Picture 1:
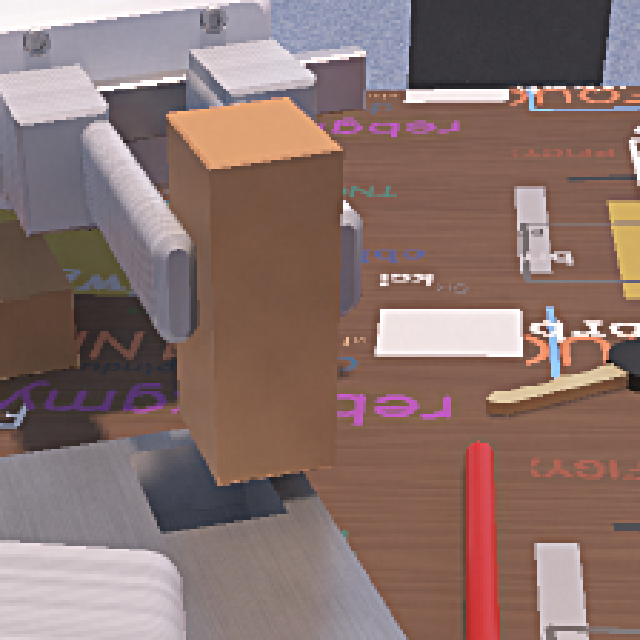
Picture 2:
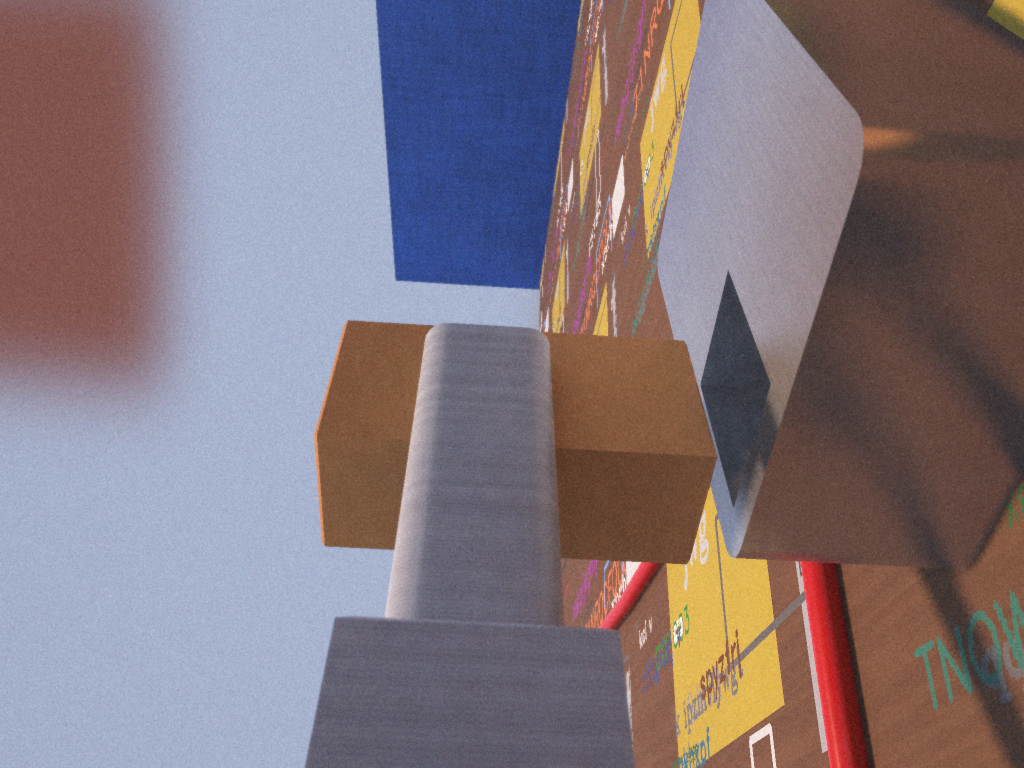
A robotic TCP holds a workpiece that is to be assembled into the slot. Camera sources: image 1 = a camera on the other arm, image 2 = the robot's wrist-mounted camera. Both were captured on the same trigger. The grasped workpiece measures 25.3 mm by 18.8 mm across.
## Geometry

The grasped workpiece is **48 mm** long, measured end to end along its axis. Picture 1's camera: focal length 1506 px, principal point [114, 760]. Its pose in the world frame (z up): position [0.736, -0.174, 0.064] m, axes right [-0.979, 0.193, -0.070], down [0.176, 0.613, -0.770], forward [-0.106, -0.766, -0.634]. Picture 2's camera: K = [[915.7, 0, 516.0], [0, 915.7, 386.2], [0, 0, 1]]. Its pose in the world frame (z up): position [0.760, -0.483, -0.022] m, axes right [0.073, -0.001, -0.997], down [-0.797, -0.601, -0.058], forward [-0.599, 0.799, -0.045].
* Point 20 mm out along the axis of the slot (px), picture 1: [200, 366]
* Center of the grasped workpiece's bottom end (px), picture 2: [688, 448]
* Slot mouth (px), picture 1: [204, 482]
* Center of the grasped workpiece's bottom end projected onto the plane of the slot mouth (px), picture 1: [255, 465]

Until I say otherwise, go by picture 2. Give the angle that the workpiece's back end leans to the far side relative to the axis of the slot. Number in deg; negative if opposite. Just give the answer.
0
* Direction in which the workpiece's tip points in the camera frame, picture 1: [0.07, 0.77, 0.63]
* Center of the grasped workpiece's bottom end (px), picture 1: [254, 440]
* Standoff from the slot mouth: 4.5 mm
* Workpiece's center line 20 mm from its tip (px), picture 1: [253, 322]

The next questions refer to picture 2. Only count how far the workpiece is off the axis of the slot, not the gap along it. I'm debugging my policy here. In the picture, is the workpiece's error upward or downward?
Downward

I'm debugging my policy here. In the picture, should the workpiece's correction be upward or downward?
Upward

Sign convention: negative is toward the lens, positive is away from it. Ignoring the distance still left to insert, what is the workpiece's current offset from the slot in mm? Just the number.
3.3

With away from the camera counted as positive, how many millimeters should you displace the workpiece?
-3.3 mm
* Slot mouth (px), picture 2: [730, 384]
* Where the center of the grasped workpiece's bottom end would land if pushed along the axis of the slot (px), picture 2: [720, 450]
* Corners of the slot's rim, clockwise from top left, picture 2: [728, 269], [770, 383], [733, 508], [700, 385]
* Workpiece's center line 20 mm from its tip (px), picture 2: [543, 440]
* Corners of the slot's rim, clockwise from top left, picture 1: [126, 454], [244, 436], [288, 513], [161, 533]
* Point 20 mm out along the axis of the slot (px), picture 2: [582, 375]
